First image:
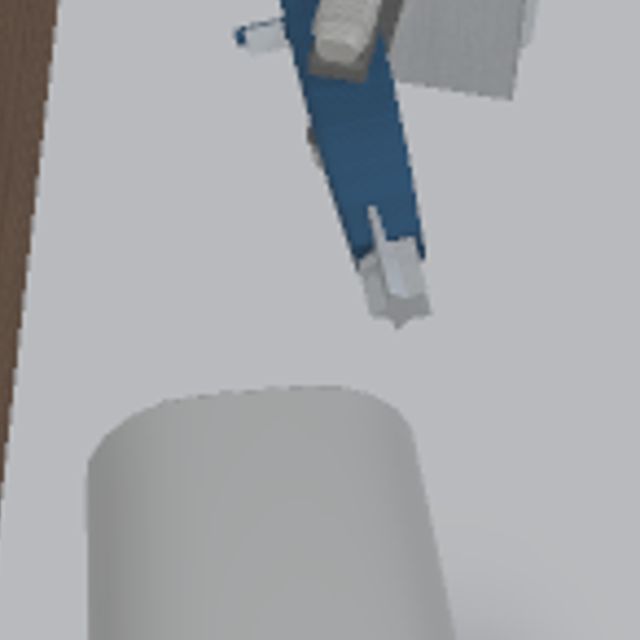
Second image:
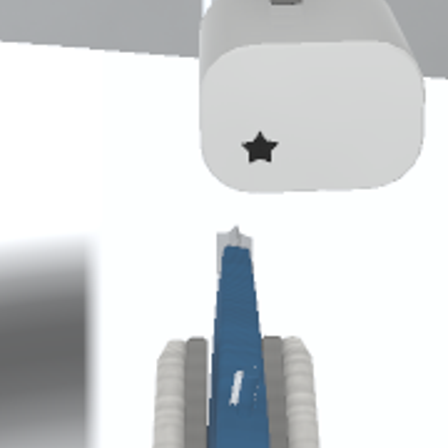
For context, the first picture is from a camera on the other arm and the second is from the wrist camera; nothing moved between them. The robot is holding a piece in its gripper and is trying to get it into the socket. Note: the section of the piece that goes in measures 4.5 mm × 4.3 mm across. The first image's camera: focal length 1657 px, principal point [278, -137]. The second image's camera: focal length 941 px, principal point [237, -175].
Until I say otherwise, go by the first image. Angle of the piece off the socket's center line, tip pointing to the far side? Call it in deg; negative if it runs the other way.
2
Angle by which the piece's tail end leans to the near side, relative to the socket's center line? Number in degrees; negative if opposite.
2
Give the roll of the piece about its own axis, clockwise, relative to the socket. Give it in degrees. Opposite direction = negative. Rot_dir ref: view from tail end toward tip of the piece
10
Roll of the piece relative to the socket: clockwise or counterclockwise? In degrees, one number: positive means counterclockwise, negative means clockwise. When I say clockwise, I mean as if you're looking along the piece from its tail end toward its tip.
-10
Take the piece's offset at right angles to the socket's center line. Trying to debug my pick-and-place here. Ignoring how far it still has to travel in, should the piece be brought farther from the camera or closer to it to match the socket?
Farther
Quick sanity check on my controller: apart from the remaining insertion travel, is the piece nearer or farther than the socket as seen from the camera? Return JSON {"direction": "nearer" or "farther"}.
{"direction": "nearer"}
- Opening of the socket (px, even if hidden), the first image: [311, 459]
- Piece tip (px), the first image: [403, 309]
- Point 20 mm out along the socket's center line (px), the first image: [278, 235]
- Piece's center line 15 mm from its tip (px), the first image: [364, 154]
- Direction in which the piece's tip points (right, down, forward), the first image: [0.14, 0.58, -0.81]
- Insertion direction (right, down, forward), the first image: [0.11, 0.56, -0.82]
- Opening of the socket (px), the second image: [259, 148]
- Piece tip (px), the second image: [233, 239]
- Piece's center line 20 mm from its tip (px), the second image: [235, 357]
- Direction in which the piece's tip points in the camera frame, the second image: [-0.02, -0.19, 0.98]
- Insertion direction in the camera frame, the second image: [-0.04, -0.21, 0.98]
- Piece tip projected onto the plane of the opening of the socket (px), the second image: [231, 199]
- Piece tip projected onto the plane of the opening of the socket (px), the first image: [425, 410]
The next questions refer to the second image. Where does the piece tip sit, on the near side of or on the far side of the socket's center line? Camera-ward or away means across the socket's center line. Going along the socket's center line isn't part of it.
Far side
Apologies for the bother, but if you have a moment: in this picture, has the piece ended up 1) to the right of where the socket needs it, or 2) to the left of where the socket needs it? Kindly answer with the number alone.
2
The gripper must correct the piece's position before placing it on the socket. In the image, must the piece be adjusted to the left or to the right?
To the right
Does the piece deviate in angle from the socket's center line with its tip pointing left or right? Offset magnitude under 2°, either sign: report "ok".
ok
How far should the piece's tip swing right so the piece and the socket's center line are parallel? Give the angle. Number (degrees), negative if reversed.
-1
